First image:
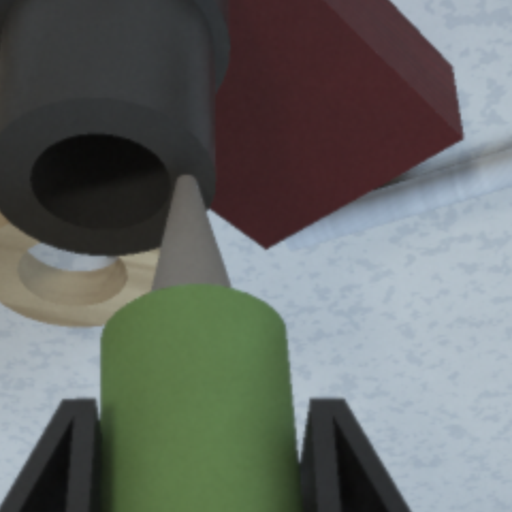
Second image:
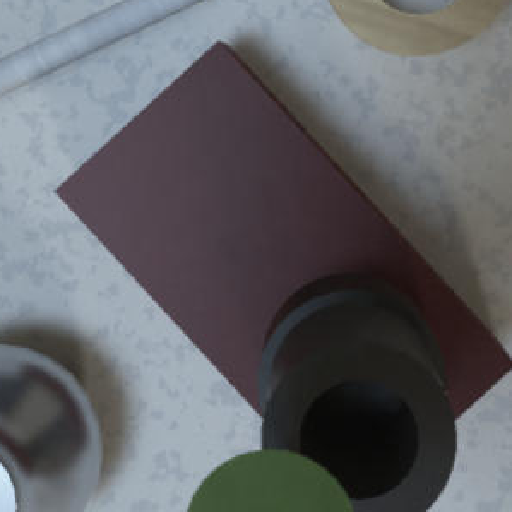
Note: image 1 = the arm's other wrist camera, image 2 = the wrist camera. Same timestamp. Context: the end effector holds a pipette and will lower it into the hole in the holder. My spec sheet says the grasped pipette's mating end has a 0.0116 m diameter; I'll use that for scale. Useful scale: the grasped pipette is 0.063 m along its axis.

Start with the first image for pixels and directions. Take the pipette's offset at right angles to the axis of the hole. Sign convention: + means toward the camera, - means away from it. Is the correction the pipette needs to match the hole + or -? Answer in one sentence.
The correction is -.

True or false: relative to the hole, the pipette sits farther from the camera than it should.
False

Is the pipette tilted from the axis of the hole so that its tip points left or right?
left

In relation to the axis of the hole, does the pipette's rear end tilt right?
yes

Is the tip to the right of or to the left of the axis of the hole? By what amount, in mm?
right, 10 mm

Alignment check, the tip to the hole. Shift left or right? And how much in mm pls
left, 10 mm
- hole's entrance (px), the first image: x=100, y=184
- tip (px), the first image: x=186, y=181
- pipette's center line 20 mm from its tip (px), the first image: x=192, y=318
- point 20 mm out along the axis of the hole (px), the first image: x=92, y=317
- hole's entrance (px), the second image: x=359, y=439
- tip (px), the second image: x=285, y=457
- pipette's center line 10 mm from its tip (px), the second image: x=279, y=488
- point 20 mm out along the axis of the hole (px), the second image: x=367, y=506
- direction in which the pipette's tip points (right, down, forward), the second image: [0.04, 0.01, 1.00]
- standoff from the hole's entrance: 1 mm
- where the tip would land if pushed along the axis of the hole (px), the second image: x=285, y=453
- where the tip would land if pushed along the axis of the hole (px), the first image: x=186, y=172

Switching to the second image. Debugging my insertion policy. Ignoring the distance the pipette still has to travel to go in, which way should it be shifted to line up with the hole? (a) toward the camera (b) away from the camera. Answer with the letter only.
a

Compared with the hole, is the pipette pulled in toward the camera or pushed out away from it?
Pushed out

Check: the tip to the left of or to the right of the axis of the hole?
left

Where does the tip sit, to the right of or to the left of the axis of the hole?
left
